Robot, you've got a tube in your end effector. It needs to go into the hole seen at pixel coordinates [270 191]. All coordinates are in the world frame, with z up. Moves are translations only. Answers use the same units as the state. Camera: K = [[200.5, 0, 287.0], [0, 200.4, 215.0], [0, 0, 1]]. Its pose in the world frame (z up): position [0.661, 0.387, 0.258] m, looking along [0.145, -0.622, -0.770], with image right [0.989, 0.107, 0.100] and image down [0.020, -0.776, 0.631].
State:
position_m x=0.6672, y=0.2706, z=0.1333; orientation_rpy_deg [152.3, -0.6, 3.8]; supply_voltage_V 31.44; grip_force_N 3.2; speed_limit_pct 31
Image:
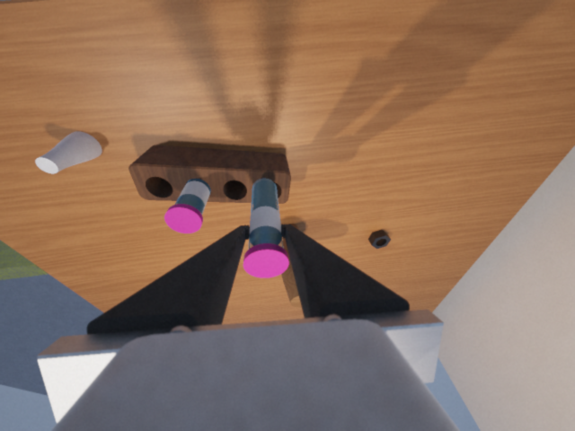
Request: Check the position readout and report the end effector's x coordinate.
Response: 0.6672 m
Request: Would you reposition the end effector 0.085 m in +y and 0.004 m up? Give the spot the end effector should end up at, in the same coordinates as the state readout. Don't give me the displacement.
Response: x=0.6672, y=0.3556, z=0.1373
